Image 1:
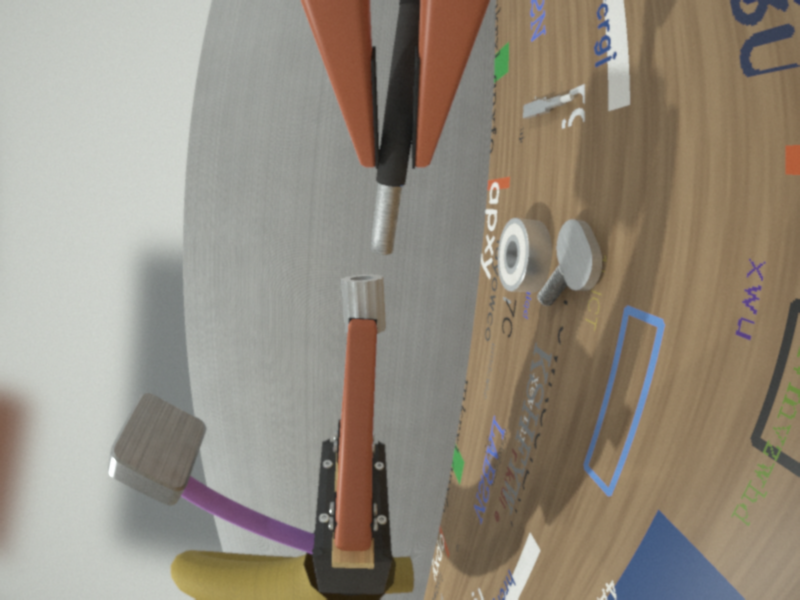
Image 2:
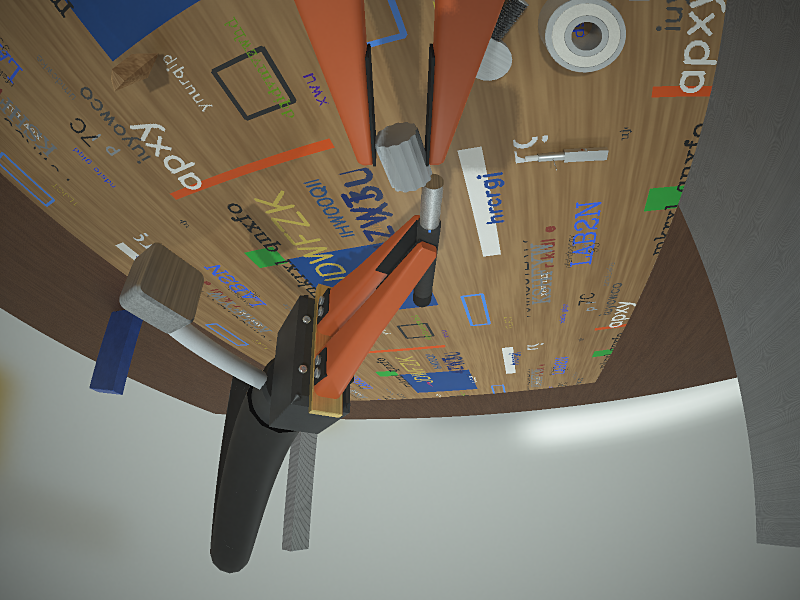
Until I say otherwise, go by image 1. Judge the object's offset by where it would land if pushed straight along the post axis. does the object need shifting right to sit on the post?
yes
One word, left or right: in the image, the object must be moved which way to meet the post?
right
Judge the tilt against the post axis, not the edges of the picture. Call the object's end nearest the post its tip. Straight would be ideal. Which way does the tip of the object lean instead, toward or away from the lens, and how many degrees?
Away from the lens, 17°
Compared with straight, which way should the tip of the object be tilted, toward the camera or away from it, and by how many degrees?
Toward the camera, 17°
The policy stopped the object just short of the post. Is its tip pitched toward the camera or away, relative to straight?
Its tip is pitched away from the camera.
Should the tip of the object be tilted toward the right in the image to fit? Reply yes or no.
yes
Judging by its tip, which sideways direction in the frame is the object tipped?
Left
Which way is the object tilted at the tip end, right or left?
Left
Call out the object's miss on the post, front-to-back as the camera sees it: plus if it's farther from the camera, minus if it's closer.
-8.1 mm
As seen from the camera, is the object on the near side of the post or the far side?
near
